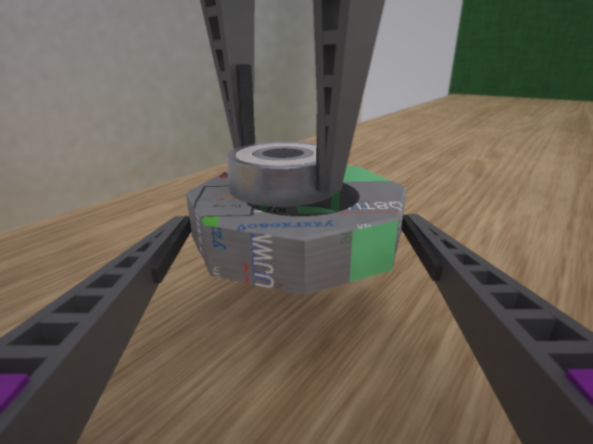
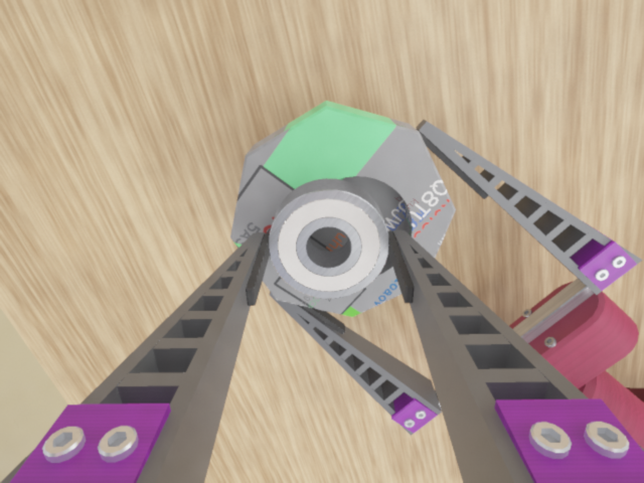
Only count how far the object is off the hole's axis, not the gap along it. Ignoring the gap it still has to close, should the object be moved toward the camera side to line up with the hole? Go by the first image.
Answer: Yes
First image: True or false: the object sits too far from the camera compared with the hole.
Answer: True
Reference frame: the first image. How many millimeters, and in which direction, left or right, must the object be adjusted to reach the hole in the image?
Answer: 7 mm, right
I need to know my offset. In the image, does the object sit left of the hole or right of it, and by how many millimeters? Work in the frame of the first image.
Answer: Left of it, 7 mm
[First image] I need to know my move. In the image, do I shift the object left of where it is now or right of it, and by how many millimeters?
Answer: Right of it, 7 mm
